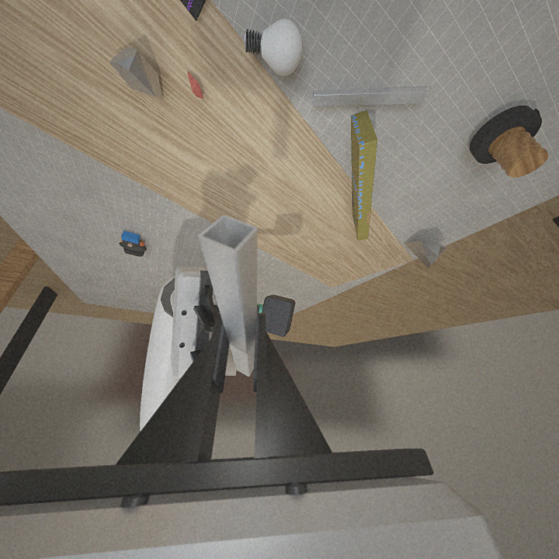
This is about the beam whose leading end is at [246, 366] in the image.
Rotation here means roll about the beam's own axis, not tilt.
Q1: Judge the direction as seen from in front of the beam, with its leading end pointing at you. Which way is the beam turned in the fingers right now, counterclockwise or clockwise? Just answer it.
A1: counterclockwise

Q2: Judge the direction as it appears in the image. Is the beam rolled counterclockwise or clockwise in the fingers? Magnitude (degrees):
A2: 27 degrees clockwise

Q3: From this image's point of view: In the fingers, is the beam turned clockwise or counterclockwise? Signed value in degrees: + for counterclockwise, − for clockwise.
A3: -27
